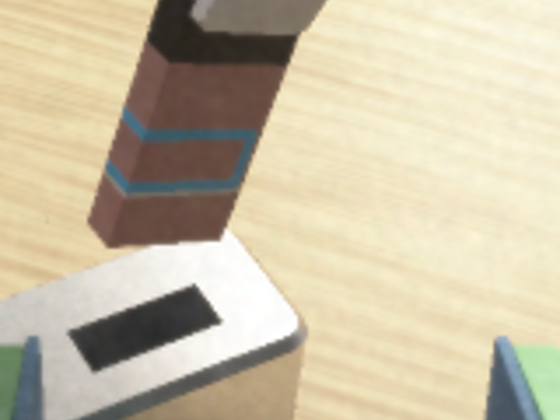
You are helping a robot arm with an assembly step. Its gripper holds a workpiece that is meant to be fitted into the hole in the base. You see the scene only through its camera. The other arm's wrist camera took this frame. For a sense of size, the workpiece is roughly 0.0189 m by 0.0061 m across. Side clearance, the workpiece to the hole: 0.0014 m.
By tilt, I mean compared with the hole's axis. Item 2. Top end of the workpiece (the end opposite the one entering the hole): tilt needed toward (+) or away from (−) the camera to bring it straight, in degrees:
14°
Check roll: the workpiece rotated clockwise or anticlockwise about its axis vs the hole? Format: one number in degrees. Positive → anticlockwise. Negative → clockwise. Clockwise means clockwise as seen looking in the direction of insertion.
0
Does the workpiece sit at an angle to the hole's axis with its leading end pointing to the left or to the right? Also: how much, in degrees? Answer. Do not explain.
left, 14°
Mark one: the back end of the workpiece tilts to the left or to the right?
right
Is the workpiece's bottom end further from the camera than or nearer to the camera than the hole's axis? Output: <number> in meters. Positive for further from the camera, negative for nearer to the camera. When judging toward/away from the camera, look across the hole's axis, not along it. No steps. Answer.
0.0008
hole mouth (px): (145, 327)
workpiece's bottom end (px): (154, 233)
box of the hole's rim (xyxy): [66, 283, 224, 373]
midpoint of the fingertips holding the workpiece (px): (226, 7)
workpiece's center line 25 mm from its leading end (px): (210, 74)
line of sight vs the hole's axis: 41°
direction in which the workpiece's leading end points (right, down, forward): [-0.29, 0.80, 0.52]
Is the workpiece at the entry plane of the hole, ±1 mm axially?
no
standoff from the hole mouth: 0.0188 m
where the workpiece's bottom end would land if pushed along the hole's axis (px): (150, 323)
